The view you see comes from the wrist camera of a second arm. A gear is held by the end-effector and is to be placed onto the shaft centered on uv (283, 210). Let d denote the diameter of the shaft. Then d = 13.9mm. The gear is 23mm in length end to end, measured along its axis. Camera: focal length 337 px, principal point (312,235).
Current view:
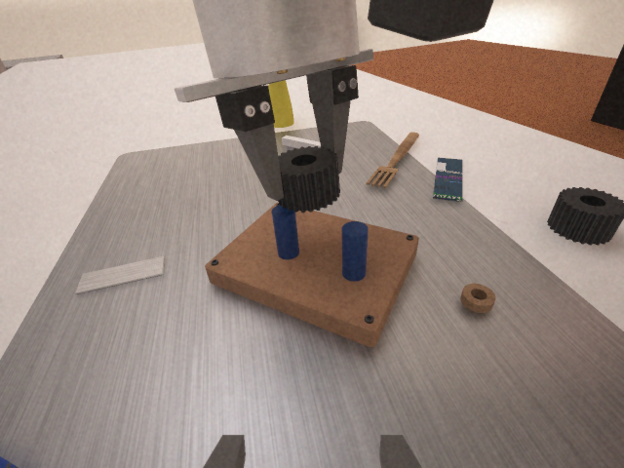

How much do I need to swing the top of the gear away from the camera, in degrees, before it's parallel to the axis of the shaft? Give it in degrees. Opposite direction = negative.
0.5

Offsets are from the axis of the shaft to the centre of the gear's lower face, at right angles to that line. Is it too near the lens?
No
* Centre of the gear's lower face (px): (308,195)
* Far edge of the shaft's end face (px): (283,204)
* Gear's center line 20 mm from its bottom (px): (304,165)
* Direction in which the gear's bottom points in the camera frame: [0.11, 0.79, 0.60]
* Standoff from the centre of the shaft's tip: 1.3 mm
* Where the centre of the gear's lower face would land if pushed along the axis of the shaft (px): (308,196)
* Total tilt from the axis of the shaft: 3.5°
